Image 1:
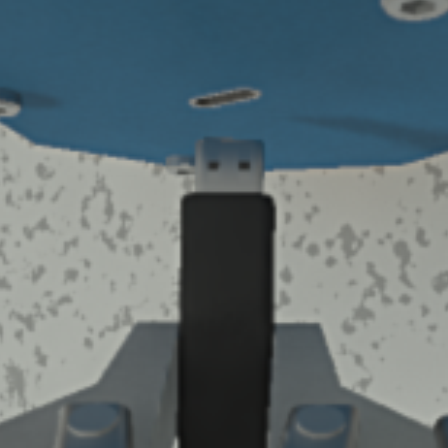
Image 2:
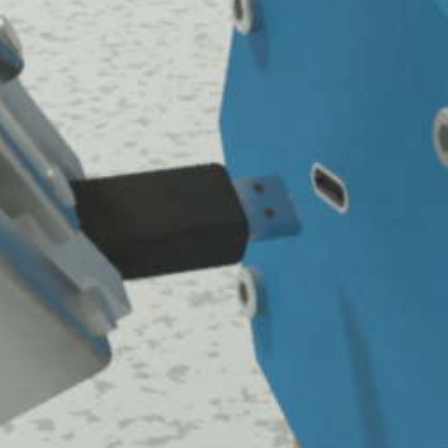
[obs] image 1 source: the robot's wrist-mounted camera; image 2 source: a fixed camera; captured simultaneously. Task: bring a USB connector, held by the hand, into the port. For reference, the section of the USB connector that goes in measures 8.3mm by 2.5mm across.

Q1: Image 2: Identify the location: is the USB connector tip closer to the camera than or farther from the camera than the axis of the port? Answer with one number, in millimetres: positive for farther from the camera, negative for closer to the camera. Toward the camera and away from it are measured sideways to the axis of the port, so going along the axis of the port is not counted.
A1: 0.7
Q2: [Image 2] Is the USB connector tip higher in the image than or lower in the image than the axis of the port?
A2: lower
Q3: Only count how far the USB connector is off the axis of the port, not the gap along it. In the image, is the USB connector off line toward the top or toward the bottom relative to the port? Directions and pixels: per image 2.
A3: Toward the bottom
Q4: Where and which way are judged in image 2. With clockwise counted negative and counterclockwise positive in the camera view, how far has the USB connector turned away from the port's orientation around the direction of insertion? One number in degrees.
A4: -30°
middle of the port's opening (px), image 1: (224,98)
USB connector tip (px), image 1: (229,141)
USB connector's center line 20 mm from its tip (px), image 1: (227,306)
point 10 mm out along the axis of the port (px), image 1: (224,179)
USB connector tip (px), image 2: (289,204)
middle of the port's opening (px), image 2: (329,187)
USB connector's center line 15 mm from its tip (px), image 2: (164,221)
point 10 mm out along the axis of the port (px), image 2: (248,199)
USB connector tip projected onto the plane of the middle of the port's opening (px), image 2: (329,198)
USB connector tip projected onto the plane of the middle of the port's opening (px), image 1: (229,101)
